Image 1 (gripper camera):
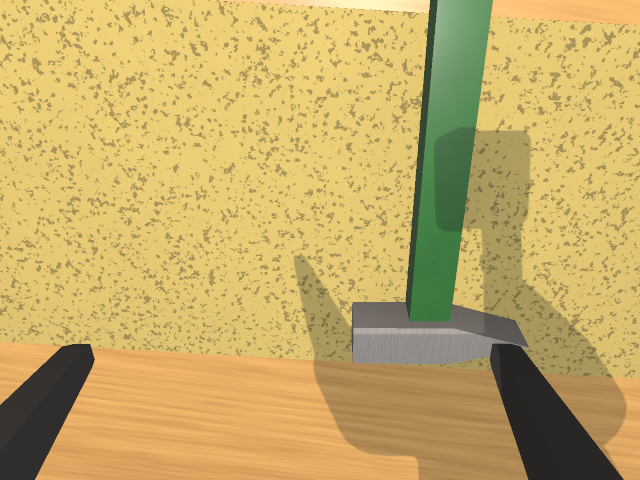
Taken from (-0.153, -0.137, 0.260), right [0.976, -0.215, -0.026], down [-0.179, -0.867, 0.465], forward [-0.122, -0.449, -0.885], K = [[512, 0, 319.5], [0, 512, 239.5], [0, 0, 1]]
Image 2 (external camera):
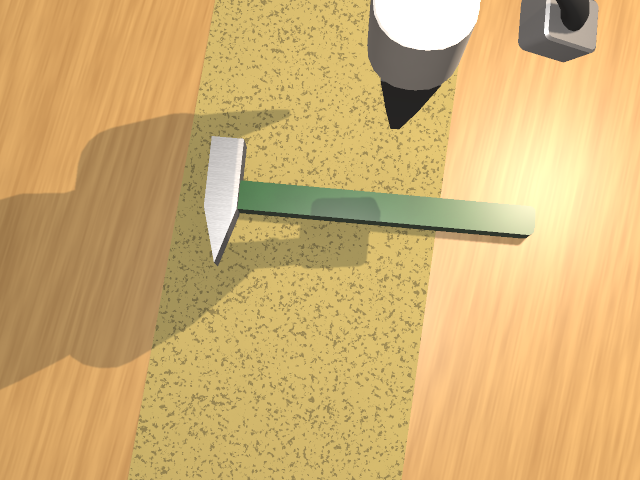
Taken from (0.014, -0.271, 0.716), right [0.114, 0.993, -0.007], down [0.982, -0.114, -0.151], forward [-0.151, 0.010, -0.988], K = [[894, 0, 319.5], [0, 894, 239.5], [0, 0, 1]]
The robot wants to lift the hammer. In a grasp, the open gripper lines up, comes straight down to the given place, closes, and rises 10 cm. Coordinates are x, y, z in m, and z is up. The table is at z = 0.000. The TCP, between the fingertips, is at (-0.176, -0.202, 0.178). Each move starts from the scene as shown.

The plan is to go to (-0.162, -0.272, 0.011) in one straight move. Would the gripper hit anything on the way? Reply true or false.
true

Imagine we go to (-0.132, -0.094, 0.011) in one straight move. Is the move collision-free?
No

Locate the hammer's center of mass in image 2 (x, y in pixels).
(245, 192)
